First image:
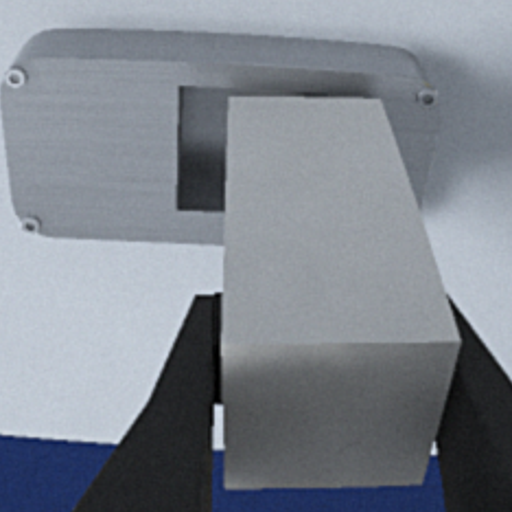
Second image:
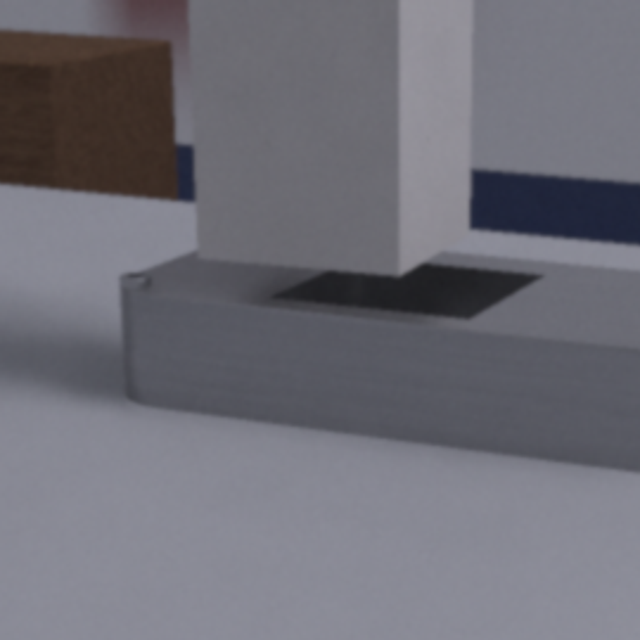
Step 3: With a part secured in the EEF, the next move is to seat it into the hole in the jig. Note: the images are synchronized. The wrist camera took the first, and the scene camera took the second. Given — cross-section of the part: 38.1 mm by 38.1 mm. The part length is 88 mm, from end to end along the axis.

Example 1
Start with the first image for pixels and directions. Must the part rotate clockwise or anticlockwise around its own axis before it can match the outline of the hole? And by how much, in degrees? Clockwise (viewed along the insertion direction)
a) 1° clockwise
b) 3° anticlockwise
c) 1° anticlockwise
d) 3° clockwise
d
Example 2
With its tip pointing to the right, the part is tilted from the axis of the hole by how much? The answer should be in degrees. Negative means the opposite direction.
0
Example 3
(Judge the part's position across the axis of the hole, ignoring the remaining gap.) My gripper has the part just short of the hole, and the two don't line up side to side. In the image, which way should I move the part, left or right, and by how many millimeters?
Left, 14 mm
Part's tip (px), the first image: (301, 163)
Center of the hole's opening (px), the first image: (248, 154)
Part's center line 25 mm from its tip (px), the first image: (308, 216)
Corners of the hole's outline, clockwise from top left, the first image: (178, 85), (328, 94), (311, 217), (176, 210)
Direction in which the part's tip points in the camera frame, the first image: [0.00, -0.62, 0.78]
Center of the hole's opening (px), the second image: (410, 286)
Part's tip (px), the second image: (337, 246)
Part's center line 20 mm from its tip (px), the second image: (336, 135)
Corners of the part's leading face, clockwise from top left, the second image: (197, 258), (283, 219), (469, 235), (399, 276)
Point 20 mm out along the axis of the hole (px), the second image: (411, 175)
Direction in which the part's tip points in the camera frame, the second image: [-0.01, 0.92, 0.38]
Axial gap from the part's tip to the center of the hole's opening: 6 mm
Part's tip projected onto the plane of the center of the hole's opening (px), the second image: (338, 280)
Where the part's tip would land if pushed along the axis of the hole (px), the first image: (300, 151)
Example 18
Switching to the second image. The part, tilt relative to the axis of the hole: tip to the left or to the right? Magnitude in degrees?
0°
